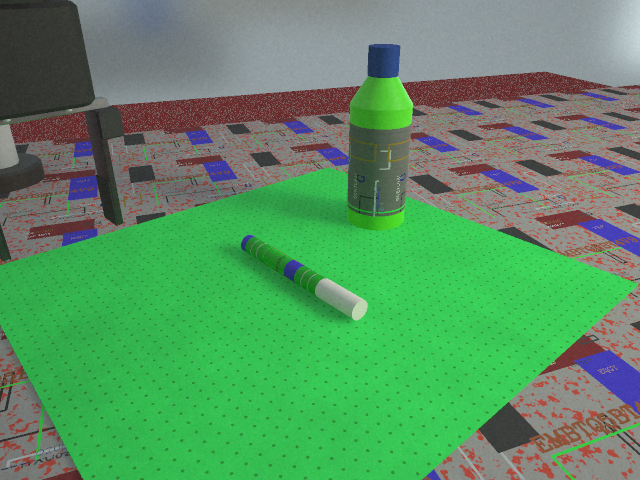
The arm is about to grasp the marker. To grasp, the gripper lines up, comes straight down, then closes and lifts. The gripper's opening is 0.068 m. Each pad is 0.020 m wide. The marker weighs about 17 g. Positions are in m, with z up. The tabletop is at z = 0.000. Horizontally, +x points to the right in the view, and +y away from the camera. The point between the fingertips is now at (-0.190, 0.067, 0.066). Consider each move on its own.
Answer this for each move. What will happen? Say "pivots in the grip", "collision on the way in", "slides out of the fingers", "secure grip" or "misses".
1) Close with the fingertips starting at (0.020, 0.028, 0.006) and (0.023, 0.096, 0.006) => slides out of the fingers
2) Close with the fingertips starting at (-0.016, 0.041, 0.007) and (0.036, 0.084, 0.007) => secure grip
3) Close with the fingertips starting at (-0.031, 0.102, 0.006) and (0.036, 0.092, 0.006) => collision on the way in
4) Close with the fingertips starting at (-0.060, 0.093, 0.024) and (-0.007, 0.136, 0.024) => misses
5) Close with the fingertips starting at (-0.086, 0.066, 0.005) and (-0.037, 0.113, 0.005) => collision on the way in
